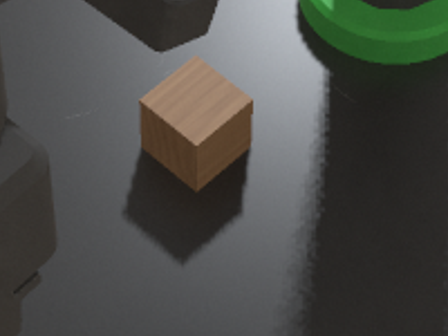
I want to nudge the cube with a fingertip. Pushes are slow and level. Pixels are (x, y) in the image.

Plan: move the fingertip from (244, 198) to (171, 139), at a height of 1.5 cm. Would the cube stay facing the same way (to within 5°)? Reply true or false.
false
